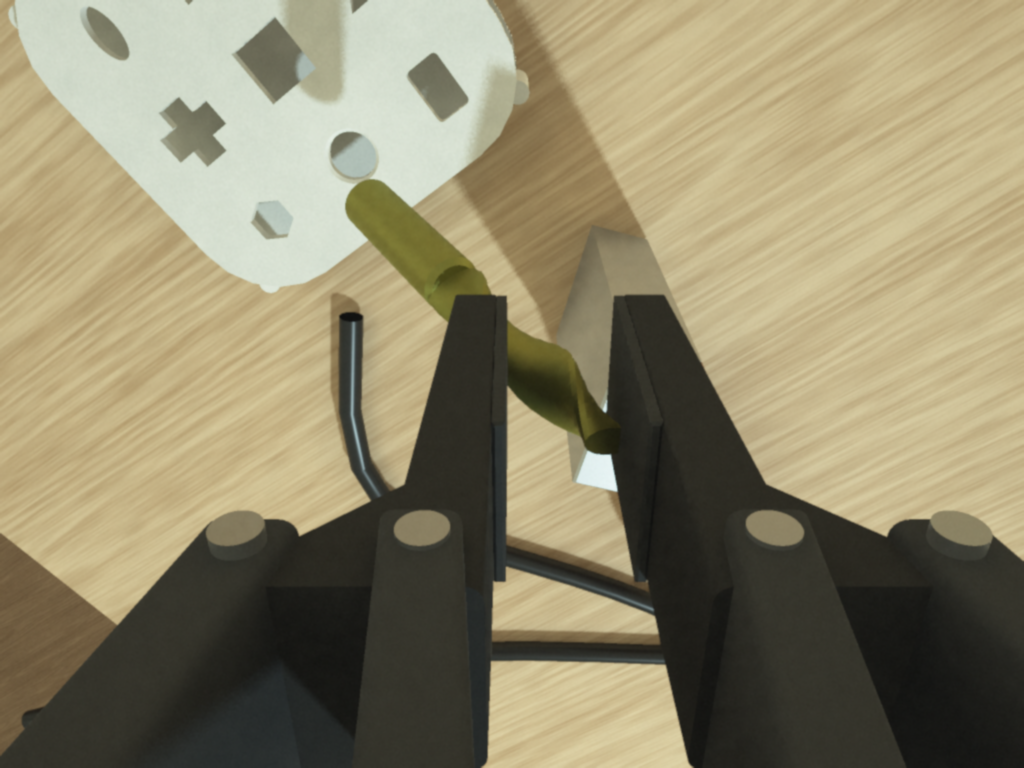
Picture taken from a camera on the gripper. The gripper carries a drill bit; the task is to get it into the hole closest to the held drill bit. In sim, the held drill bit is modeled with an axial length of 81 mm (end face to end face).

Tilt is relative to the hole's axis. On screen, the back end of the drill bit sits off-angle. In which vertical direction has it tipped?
Down

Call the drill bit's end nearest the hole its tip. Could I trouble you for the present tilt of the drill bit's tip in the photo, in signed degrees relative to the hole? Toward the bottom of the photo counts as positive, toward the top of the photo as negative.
-10°

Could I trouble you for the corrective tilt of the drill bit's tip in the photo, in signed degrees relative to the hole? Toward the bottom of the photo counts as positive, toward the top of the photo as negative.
+10°

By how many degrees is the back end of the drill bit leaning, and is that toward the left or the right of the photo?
32°, toward the right.

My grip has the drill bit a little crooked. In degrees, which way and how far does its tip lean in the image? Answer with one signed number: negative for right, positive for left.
32°

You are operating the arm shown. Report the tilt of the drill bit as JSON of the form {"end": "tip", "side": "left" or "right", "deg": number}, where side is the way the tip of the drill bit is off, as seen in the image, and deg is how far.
{"end": "tip", "side": "left", "deg": 32}

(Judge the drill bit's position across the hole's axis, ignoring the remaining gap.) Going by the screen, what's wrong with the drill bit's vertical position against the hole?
It's low

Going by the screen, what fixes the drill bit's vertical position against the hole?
Bring it higher

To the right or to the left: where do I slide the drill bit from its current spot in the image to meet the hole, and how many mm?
To the left, 6.8 mm
